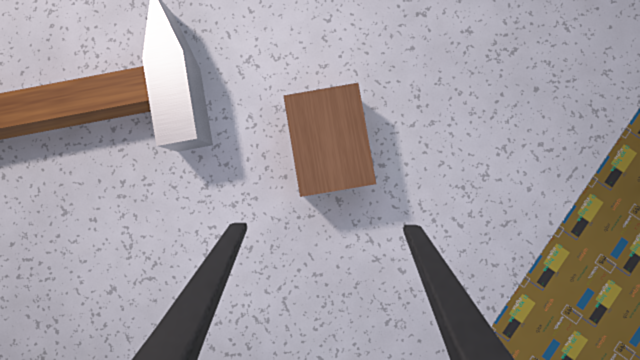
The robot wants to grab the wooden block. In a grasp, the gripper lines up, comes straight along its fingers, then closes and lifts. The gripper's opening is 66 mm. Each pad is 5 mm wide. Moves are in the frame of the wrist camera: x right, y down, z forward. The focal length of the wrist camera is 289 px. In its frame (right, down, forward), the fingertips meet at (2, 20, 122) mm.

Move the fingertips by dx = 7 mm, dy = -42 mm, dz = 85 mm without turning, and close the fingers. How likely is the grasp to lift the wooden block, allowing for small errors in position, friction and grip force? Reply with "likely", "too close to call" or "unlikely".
likely

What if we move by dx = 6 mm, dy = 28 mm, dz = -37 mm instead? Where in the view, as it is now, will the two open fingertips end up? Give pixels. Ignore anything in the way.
(235, 341) and (460, 345)

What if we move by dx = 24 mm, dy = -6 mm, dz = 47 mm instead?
(308, 202) and (421, 203)

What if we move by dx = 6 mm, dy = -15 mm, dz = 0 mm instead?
(262, 191) and (418, 192)

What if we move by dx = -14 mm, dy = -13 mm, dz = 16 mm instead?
(225, 194) and (363, 195)

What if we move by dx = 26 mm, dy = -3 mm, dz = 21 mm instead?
(310, 212) and (443, 214)
